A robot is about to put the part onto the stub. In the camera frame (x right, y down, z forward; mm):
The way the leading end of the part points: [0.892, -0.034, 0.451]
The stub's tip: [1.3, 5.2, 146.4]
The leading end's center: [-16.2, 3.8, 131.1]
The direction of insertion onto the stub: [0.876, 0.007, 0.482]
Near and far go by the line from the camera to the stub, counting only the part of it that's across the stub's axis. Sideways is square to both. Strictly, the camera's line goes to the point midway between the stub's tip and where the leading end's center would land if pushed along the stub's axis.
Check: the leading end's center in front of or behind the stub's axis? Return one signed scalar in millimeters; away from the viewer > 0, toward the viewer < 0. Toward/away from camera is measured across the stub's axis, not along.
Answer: -5.0

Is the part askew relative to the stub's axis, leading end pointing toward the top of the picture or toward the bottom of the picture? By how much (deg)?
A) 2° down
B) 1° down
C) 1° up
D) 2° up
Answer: D

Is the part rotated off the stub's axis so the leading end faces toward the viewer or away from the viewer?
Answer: Toward

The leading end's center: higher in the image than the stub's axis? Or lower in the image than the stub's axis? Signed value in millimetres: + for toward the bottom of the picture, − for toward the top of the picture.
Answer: -1.1
